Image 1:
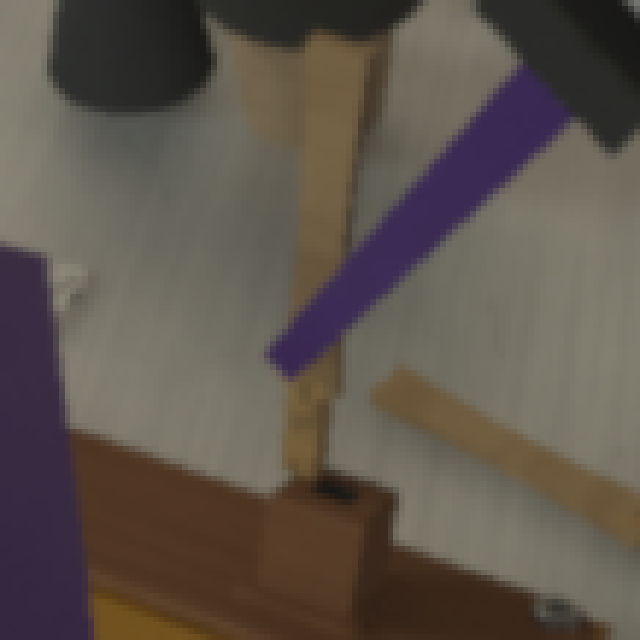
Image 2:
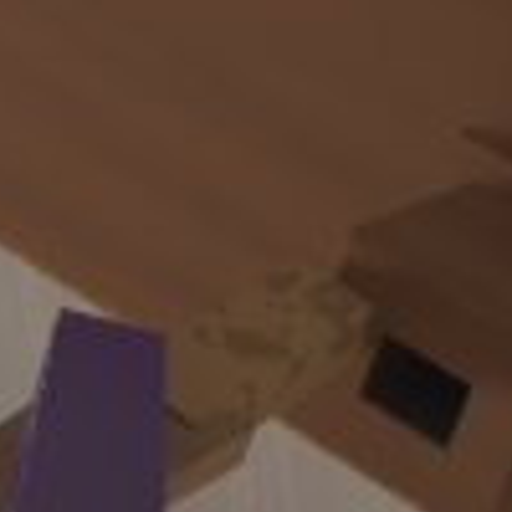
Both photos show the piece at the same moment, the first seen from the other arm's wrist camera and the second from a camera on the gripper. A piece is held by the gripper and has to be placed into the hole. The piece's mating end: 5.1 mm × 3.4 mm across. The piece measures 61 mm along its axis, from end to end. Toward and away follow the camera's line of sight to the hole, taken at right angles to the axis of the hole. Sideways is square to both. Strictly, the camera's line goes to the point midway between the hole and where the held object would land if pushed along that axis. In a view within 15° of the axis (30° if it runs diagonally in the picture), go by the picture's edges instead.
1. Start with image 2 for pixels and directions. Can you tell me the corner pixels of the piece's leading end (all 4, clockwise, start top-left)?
(309, 263), (373, 305), (357, 347), (294, 304)

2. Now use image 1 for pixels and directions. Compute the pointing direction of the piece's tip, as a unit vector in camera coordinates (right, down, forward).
[-0.06, 0.78, 0.63]

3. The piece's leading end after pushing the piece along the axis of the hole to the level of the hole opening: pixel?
(302, 472)

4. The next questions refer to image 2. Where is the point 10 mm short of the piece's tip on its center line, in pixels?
(222, 375)

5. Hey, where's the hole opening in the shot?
(415, 391)

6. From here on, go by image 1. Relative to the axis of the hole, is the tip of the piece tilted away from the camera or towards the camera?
away

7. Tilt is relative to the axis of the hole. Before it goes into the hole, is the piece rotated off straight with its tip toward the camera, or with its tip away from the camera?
It's rotated with its tip away from the camera.

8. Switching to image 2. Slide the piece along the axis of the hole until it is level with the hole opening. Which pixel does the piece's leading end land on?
(337, 303)

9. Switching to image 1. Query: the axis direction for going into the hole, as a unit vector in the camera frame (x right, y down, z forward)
[-0.12, 0.85, 0.52]

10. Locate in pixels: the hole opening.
(335, 492)

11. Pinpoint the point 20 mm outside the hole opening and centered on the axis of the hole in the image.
(357, 356)

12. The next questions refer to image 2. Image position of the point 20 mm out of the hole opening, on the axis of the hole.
(200, 502)

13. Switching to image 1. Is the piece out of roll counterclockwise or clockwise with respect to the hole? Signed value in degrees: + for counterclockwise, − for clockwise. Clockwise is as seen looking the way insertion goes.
-3

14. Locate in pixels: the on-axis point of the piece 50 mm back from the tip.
(334, 131)

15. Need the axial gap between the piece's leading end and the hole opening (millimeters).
0 mm

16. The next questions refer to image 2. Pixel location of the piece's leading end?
(333, 305)

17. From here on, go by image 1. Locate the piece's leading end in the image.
(302, 469)

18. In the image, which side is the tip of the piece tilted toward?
Right

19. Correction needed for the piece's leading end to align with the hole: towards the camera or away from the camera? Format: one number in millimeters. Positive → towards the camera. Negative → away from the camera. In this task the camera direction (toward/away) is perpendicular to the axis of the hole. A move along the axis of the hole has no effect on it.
4

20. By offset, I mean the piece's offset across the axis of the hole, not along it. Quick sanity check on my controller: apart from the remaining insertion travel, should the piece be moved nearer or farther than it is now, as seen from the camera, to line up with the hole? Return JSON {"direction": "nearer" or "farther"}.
{"direction": "nearer"}
